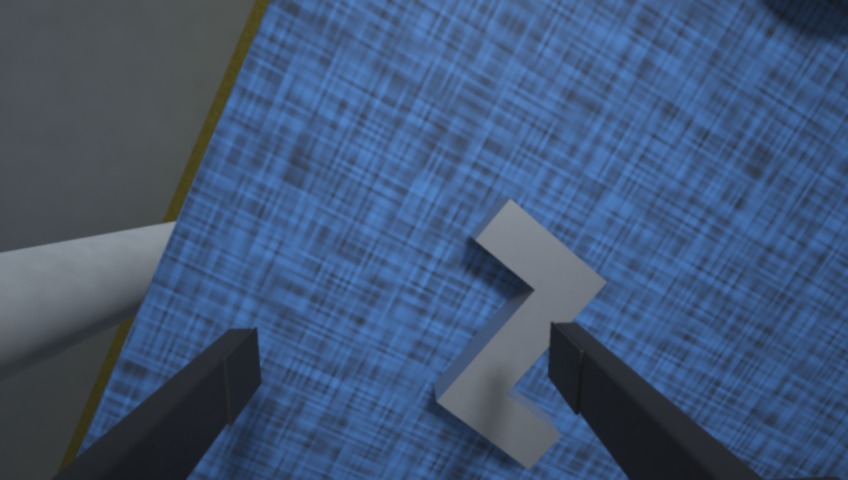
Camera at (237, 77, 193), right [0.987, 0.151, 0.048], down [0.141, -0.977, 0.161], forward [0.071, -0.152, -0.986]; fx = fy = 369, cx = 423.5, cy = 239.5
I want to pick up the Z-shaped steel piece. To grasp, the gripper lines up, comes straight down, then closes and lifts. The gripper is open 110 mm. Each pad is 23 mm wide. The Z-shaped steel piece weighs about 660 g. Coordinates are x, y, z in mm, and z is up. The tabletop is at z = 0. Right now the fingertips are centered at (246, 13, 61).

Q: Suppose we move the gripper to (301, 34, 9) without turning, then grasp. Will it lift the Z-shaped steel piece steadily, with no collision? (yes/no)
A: yes

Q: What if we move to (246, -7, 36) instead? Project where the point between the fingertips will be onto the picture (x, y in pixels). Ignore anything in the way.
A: (400, 367)

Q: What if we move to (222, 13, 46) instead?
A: (348, 328)
